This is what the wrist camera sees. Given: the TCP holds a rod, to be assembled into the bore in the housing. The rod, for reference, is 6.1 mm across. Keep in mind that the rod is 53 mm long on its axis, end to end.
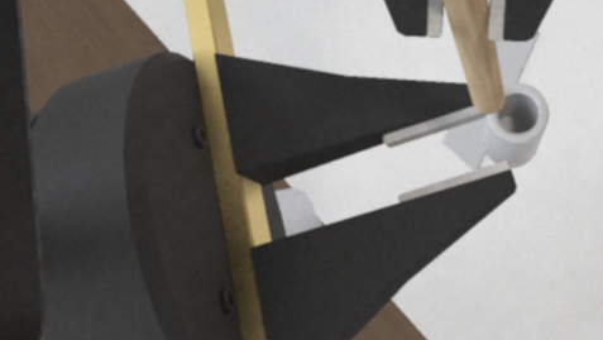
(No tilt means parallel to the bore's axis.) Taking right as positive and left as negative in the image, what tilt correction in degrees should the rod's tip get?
-7°
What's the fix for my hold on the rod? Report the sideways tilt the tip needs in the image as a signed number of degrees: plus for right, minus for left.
-7°
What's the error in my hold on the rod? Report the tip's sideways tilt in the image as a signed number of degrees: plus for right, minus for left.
7°
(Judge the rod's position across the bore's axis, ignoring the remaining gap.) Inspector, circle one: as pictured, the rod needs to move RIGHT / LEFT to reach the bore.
Right
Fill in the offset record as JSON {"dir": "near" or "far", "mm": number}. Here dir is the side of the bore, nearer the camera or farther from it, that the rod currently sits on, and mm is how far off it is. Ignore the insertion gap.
{"dir": "near", "mm": 1.4}
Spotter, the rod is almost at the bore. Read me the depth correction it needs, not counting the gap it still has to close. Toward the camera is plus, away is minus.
-1.4 mm
